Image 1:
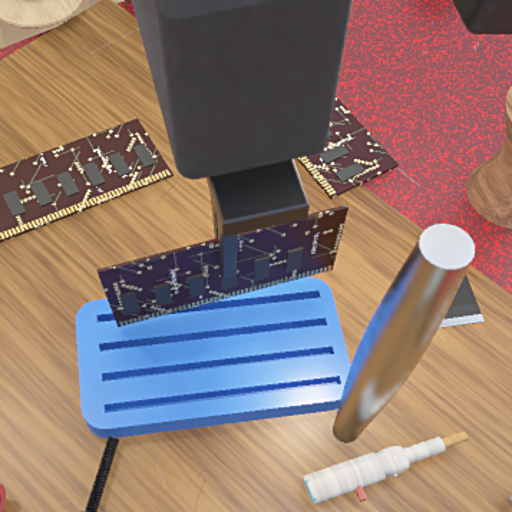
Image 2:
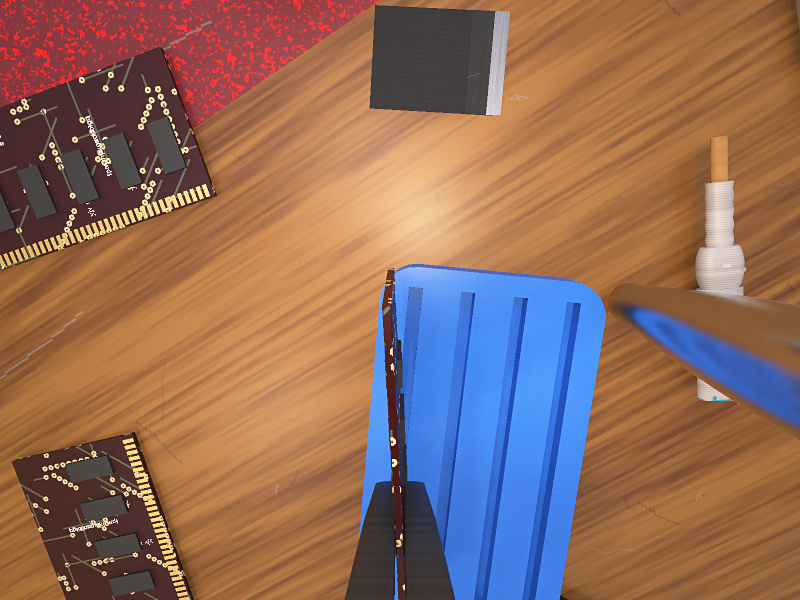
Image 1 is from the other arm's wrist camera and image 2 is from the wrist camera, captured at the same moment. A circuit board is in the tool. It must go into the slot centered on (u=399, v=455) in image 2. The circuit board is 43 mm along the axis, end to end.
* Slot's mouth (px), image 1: (209,306)
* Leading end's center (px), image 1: (226,297)
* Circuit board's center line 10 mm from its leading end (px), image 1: (225,284)
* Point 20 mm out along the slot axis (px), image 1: (210,279)
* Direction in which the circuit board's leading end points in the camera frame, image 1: [0.02, 0.33, 0.94]
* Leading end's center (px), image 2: (400,440)
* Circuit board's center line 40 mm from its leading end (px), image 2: (400,540)
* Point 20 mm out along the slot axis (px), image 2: (395,492)
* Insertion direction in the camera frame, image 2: [0.05, -0.16, 0.99]
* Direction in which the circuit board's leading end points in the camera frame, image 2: [0.00, -0.22, 0.98]
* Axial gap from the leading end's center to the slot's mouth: 5.4 mm
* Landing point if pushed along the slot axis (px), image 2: (400,432)
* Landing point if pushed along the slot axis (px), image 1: (225,303)
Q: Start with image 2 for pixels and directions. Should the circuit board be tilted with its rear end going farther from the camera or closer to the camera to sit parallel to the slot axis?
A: Closer
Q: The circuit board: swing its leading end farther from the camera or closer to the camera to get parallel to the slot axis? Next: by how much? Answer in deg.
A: Farther, 3 degrees
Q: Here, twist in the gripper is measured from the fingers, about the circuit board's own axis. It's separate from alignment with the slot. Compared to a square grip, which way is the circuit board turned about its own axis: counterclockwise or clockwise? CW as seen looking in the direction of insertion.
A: Counterclockwise
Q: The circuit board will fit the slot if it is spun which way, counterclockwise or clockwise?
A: clockwise
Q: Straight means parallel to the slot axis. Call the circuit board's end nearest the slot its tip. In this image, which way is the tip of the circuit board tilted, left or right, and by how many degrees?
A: Left, 3 degrees
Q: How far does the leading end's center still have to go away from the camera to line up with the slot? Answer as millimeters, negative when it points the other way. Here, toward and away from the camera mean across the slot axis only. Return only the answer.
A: 7.2
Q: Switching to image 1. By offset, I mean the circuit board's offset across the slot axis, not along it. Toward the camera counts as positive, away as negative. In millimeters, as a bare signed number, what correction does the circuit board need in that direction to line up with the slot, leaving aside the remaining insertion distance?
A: 1.5
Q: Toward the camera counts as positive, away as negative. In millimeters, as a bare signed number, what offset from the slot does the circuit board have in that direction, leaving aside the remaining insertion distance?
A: -1.5
